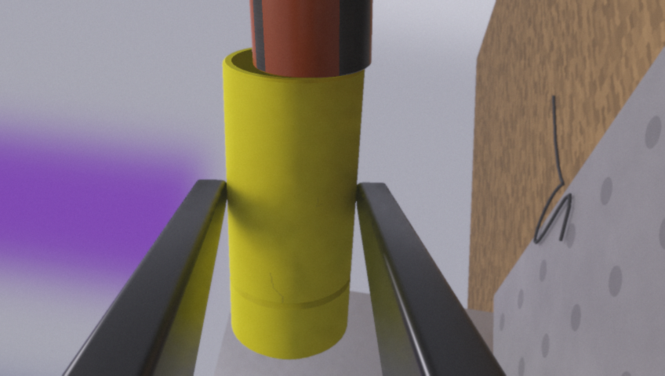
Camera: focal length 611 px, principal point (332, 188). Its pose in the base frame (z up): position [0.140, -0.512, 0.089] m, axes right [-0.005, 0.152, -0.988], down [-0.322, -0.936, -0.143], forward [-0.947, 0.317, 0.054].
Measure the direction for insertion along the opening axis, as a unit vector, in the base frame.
[-0.70, -0.71, -0.06]

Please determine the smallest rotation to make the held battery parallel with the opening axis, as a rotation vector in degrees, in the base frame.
[-2, 2, 0]

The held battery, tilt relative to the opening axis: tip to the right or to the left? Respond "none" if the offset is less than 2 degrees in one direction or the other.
right

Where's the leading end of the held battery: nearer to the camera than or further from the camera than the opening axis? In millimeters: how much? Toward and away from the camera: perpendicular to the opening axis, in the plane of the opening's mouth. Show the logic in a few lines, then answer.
Tip at (312, 63), opening at (294, 60)
Gap along the axis ≈ 1.4 mm
Pushed straight in, it lands at (312, 72)
Its miss has a component of 11.4 px nearer to the camera
Scale that way ≈ 1.62 px/mm
Offset = 11.4 / 1.62 = 7.0 mm
=> nearer, 7.0 mm

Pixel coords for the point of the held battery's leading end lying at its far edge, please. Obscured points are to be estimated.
(312, 50)

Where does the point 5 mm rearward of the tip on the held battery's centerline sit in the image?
(311, 31)

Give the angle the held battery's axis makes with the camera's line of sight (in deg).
76 degrees

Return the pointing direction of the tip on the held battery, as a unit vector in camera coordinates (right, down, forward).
[0.00, 0.90, 0.44]

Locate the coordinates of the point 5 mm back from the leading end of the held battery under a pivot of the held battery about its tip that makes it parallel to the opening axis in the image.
(313, 31)
